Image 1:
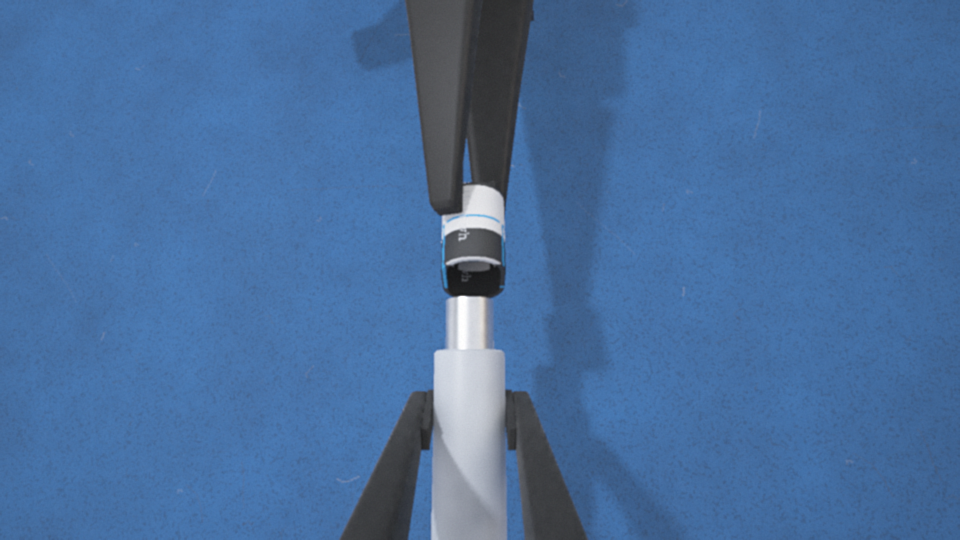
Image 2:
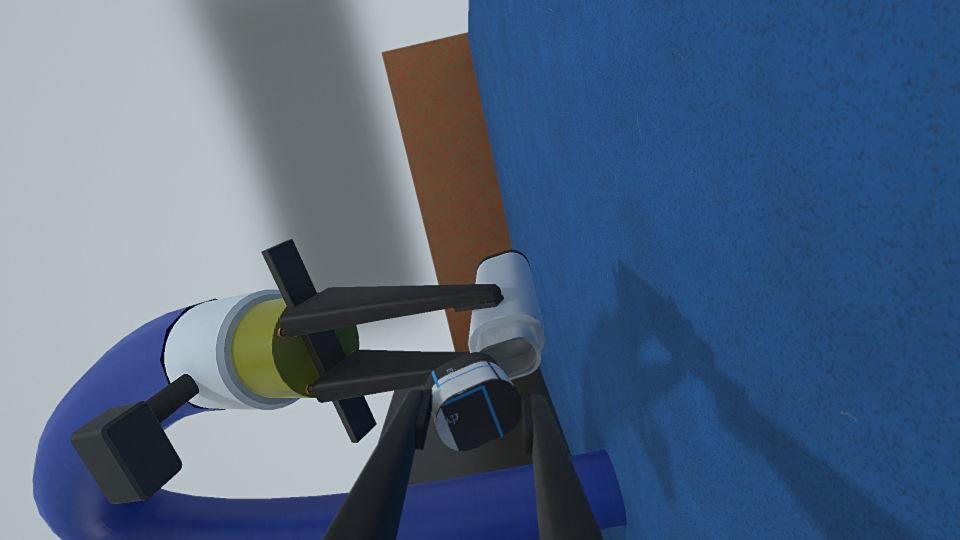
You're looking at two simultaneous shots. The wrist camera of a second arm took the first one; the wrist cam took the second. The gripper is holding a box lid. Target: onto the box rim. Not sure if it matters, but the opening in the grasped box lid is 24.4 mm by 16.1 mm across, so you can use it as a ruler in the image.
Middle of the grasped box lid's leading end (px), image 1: (473,281)
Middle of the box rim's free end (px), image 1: (470,303)
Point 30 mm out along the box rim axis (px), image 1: (470,216)
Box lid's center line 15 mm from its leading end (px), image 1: (473,238)
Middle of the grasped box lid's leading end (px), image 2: (463,382)
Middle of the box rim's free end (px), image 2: (508,360)
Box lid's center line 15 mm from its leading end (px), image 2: (472,400)
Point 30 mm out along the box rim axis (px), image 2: (510,404)
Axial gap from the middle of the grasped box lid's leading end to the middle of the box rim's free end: 4 mm
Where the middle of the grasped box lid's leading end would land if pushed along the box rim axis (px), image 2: (463,377)
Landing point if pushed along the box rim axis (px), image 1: (473,293)
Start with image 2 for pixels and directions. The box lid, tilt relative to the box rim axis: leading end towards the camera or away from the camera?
Away
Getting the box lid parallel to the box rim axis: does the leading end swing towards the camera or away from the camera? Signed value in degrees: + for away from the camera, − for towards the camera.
-6
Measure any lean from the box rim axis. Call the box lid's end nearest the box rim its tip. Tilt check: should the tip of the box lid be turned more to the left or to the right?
right
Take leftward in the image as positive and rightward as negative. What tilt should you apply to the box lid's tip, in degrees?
-15°
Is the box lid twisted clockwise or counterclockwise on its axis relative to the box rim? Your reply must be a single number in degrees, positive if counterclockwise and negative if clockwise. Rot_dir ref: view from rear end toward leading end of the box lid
0
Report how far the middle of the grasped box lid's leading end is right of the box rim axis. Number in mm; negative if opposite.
-16
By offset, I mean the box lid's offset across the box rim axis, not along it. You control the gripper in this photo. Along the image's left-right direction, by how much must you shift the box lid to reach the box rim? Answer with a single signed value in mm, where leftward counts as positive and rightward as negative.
-16 mm
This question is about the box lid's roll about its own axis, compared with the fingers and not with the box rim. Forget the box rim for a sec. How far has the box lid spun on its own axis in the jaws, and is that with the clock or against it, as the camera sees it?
22 degrees against the clock
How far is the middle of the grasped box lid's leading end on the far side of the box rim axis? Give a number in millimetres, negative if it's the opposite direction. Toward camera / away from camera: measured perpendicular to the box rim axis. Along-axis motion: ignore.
7
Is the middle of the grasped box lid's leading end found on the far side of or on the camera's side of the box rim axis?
Far side
